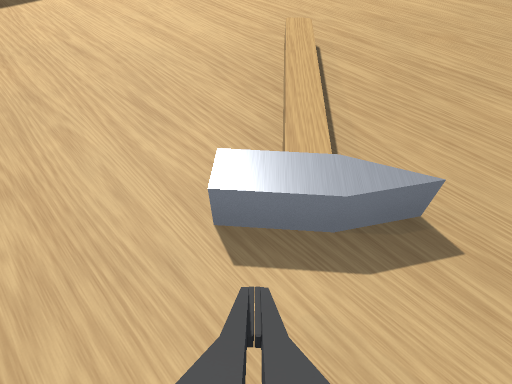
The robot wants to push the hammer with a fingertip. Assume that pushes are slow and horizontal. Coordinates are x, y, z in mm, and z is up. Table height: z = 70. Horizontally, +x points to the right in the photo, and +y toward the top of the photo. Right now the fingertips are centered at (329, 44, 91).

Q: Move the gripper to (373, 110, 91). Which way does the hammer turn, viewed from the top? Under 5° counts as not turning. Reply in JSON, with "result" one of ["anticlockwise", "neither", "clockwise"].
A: {"result": "anticlockwise"}
